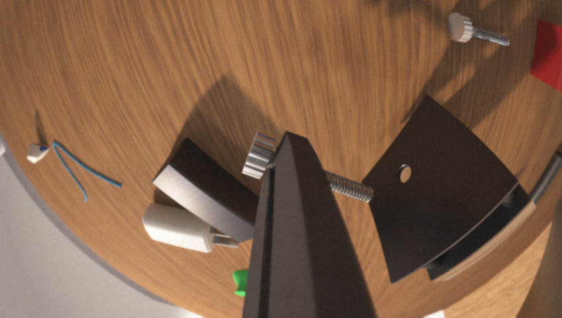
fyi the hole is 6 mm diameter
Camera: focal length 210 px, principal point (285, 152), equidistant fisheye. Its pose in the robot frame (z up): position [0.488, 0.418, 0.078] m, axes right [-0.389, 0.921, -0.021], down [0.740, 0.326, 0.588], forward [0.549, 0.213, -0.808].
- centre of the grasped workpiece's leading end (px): (368, 194)
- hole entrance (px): (403, 173)
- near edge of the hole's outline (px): (409, 175)
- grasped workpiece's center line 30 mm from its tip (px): (278, 161)
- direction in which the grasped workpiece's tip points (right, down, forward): [0.92, 0.36, 0.18]
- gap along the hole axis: 11.6 mm
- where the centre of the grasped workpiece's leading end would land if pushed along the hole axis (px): (393, 202)
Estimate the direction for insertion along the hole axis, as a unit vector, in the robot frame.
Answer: [0.00, 1.00, 0.00]
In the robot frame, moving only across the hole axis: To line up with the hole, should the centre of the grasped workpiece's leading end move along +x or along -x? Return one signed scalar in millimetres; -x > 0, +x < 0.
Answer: 8.5
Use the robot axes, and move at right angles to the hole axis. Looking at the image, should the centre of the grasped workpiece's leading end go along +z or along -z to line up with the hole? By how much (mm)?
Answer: -z, 5.8 mm
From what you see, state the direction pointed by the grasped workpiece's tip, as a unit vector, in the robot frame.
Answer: [0.00, 1.00, 0.05]
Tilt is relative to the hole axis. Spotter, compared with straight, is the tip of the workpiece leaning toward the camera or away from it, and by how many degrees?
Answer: Toward the camera, 2°
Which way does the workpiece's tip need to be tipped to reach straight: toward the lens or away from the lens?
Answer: Away from the lens, by 2°.
